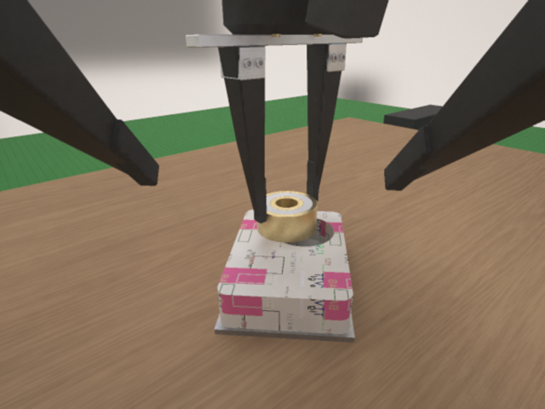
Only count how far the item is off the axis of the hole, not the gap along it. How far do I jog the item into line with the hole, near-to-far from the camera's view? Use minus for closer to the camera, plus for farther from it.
-4.4 mm
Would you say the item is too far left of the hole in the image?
Yes
